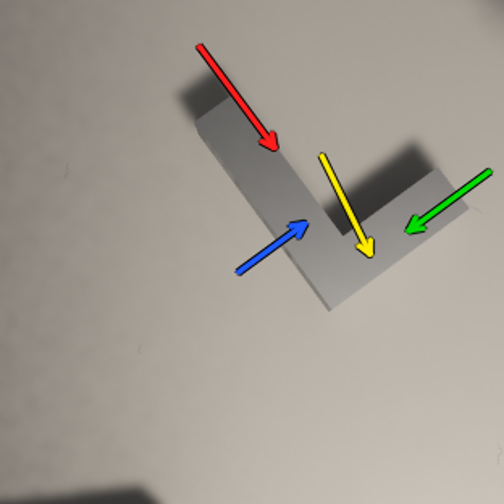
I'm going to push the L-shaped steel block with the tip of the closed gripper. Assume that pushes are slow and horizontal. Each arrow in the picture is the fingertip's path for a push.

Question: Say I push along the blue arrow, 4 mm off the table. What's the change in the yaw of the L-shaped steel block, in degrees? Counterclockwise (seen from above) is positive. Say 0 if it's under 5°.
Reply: 0
